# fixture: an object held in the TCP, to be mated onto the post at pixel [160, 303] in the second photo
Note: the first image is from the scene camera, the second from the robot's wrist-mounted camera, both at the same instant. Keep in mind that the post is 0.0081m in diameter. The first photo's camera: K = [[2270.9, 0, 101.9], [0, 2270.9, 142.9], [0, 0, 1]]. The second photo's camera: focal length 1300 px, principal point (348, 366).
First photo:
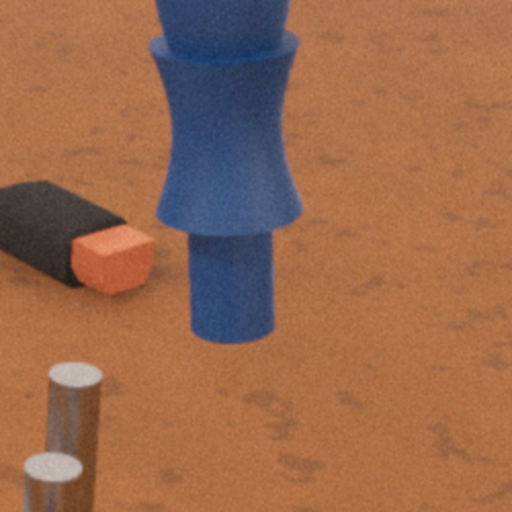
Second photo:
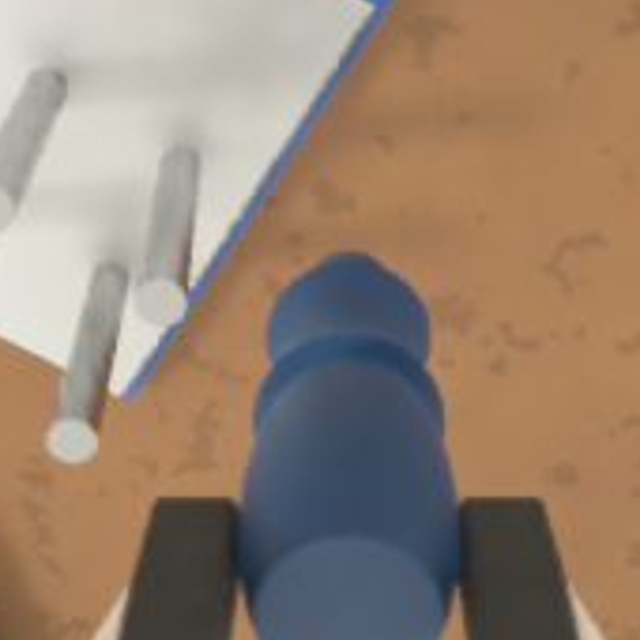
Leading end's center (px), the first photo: (233, 328)
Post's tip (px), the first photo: (75, 374)
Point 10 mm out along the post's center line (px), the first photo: (78, 314)
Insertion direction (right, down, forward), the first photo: [-0.05, 0.93, 0.36]
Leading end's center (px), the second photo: (348, 291)
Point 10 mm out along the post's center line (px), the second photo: (155, 332)
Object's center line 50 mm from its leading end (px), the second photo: (348, 434)
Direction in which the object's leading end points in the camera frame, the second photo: [0.00, -0.39, 0.92]
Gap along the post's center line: 2 mm
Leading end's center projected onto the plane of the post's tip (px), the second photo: (348, 286)
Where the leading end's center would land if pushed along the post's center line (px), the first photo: (232, 338)

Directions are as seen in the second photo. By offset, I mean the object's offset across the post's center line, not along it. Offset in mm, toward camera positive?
3 mm

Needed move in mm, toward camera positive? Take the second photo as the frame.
-3 mm

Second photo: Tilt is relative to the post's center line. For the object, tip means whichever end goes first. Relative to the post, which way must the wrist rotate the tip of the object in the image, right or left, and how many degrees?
Left, 4 degrees

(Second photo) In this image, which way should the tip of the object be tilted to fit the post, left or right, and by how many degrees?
Left, 4 degrees

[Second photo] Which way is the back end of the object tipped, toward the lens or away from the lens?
Toward the lens

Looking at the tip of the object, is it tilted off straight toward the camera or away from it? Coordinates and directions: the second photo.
Away

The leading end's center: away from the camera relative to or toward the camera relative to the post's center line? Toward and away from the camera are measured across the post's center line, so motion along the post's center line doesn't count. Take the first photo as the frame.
Away
